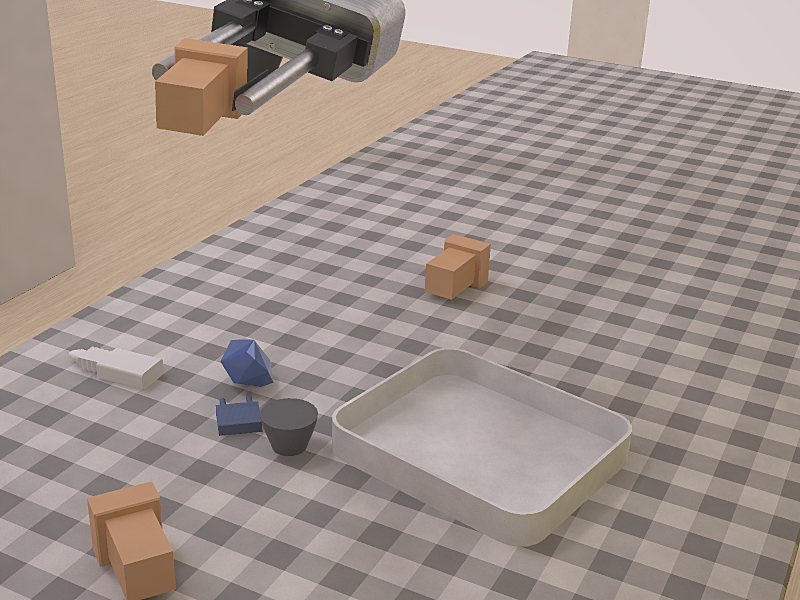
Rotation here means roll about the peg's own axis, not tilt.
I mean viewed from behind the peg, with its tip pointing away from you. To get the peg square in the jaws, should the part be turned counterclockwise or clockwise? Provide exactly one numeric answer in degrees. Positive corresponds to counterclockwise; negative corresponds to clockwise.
+8
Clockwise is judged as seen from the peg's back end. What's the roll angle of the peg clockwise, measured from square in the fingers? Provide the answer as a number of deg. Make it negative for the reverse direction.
+8
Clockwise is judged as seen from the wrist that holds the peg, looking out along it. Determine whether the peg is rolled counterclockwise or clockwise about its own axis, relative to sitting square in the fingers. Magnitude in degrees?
8° clockwise
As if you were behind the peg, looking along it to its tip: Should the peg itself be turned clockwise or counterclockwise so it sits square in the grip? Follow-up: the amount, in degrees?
8° counterclockwise
